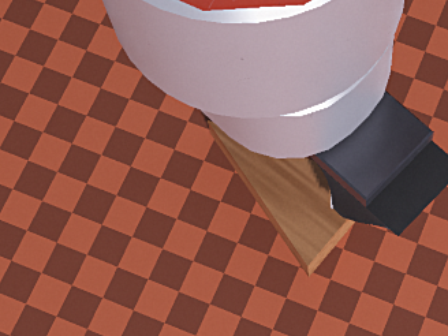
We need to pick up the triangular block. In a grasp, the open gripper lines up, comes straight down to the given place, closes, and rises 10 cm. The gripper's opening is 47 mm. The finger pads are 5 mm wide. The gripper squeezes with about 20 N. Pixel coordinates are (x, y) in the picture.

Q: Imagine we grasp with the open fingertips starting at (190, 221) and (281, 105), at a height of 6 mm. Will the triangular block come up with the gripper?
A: Yes.
